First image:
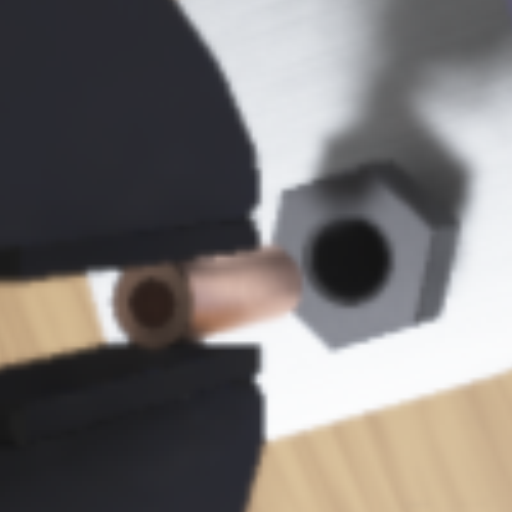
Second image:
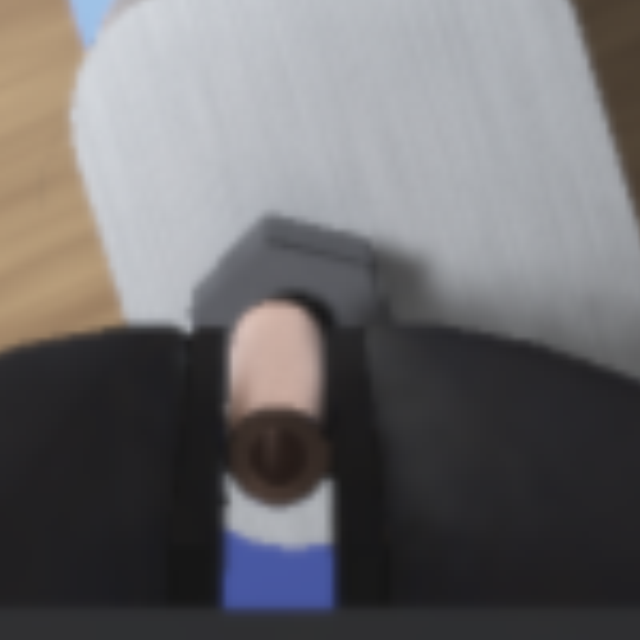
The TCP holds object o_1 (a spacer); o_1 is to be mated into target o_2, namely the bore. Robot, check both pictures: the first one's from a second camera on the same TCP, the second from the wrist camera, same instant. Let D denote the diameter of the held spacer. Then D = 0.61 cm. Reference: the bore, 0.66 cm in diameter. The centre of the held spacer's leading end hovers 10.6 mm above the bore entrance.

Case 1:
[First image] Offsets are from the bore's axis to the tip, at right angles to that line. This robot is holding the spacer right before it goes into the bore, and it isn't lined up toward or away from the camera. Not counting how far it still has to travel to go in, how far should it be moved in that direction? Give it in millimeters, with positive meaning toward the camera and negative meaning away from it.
+3.2 mm
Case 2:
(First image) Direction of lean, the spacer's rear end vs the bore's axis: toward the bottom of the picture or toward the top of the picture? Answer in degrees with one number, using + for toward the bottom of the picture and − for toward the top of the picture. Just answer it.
-1
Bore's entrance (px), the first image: (347, 258)
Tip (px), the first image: (263, 283)
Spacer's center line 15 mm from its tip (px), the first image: (181, 298)
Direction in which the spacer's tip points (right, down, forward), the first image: [0.37, 0.02, 0.93]
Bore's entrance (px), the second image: (295, 342)
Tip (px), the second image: (277, 348)
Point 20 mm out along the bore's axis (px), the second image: (294, 444)
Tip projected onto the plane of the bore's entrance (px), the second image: (279, 300)
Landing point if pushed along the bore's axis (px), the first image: (312, 272)
